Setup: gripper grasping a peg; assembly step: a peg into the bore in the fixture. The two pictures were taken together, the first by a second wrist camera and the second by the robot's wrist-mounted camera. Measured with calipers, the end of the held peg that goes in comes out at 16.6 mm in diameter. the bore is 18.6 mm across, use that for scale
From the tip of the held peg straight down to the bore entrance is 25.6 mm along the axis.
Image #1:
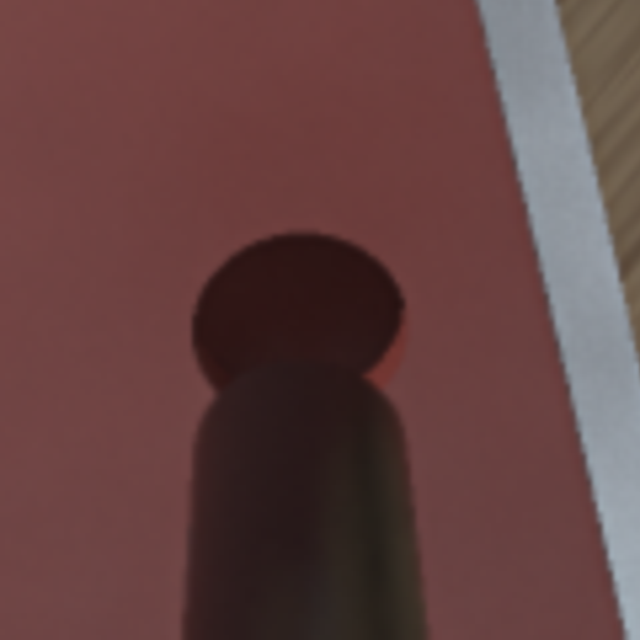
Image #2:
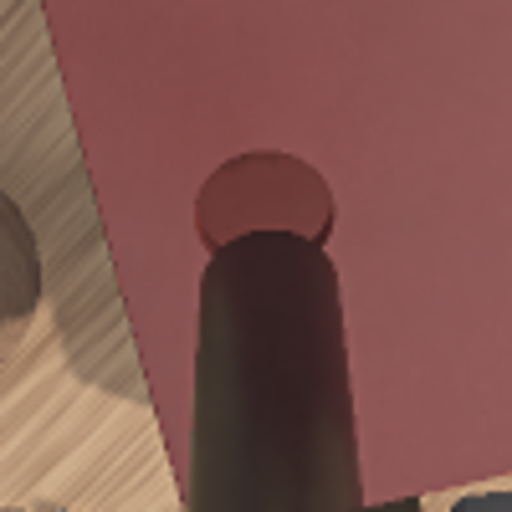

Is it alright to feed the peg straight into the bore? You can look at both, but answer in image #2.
Yes. It's lined up and straight, so push it straight in.
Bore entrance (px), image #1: (300, 330)
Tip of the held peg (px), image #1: (299, 454)
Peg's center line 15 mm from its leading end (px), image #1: (302, 537)
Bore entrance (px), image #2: (264, 214)
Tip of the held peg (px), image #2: (269, 291)
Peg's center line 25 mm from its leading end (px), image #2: (272, 385)
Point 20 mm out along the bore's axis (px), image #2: (266, 274)
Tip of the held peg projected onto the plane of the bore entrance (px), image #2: (267, 213)
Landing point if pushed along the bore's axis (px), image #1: (295, 333)
